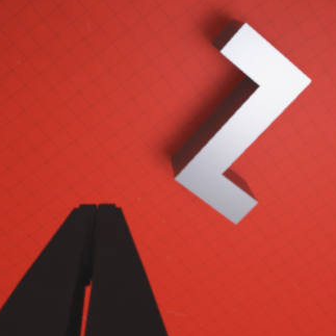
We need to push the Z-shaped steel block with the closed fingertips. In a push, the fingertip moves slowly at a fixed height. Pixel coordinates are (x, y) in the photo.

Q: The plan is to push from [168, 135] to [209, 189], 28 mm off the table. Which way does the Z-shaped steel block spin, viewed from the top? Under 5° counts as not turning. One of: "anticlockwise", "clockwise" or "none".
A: anticlockwise

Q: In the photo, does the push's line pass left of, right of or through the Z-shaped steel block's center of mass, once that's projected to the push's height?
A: Left of it
